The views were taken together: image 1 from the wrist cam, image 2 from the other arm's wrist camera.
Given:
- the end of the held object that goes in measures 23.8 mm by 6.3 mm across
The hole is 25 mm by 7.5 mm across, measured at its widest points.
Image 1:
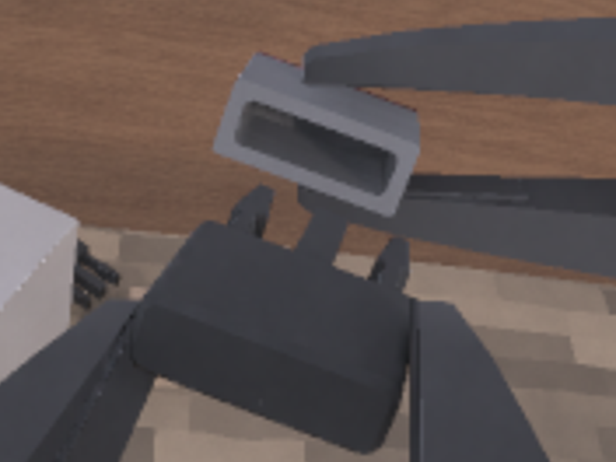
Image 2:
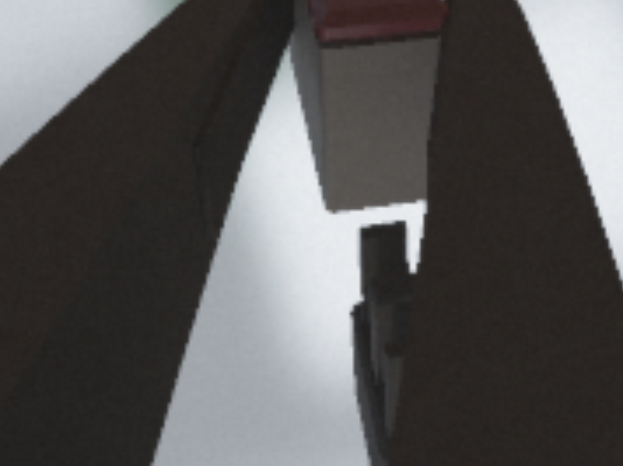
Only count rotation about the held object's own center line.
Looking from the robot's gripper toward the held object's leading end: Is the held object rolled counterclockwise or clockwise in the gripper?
clockwise

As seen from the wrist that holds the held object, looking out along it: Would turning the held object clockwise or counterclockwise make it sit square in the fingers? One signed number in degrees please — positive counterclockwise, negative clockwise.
20
